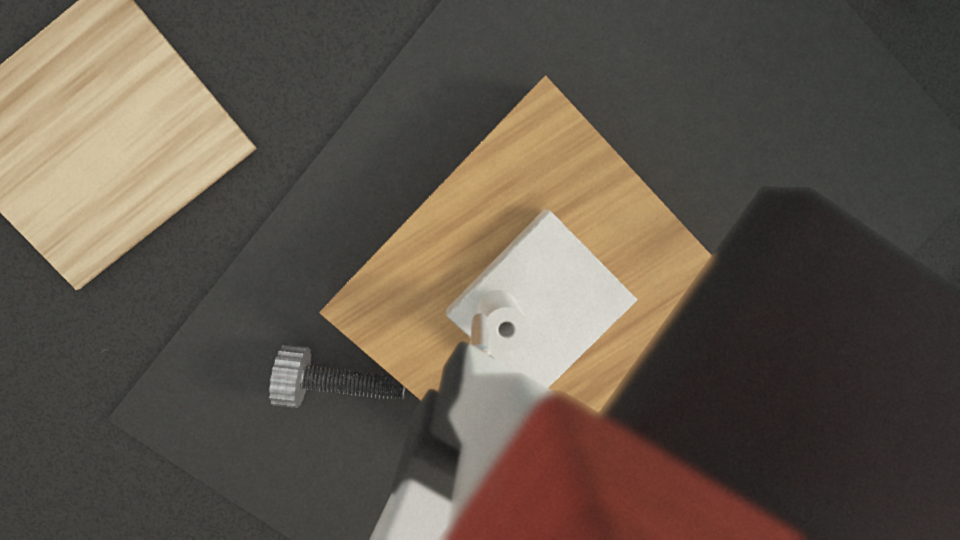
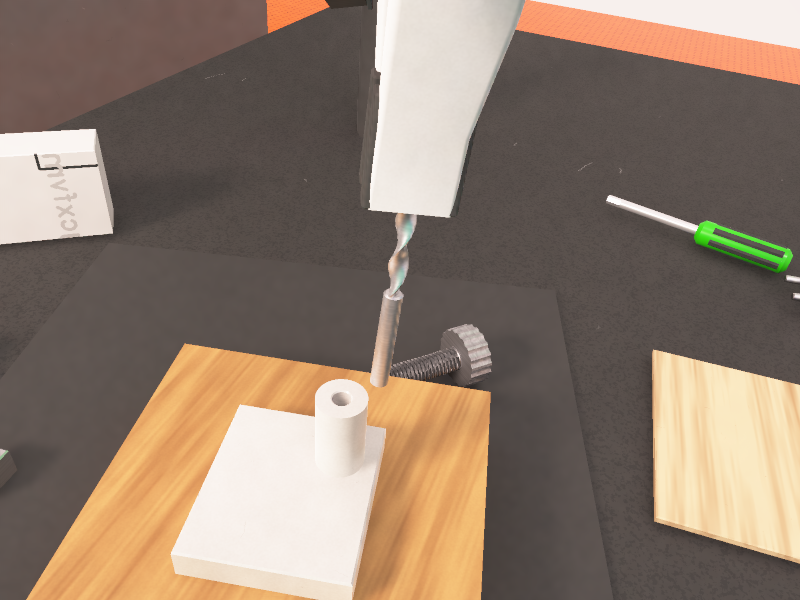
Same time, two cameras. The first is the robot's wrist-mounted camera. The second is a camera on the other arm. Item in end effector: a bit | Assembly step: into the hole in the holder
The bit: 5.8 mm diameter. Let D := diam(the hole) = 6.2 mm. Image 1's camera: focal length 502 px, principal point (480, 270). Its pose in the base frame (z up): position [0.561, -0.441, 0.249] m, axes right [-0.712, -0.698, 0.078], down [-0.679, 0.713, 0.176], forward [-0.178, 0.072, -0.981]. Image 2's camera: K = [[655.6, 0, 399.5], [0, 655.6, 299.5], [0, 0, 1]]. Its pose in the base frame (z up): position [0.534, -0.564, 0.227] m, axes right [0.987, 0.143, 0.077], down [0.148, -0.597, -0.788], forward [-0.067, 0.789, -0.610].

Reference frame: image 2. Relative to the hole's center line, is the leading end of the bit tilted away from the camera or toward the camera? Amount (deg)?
3° toward
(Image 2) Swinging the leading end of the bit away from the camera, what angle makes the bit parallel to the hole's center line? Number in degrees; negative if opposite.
3
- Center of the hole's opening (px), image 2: (341, 398)
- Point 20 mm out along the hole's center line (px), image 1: (514, 347)
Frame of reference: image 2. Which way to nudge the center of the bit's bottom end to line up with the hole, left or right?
Left
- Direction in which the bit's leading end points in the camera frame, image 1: [0.00, -0.18, 0.98]
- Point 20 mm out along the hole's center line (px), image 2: (343, 352)
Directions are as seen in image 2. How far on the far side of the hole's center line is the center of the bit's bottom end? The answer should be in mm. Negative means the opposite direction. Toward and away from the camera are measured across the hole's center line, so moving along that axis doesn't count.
2
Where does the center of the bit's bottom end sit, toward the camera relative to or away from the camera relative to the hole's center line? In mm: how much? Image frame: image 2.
2 mm away
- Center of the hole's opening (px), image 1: (506, 329)
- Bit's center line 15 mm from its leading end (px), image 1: (479, 333)
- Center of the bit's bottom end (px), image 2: (378, 382)
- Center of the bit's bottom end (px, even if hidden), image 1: (479, 320)
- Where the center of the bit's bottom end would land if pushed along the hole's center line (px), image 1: (478, 316)
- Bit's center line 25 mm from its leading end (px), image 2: (389, 320)
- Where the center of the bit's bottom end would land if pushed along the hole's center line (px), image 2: (377, 396)
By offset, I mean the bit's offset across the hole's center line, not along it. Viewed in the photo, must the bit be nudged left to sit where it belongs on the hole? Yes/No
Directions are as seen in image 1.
No
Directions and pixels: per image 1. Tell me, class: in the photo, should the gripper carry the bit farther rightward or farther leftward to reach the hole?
It should carry it farther rightward.
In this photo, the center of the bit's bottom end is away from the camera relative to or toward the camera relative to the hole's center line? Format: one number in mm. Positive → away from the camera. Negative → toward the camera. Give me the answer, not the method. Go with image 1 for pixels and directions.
-9
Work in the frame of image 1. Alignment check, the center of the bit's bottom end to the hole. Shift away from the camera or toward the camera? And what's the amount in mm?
9 mm away
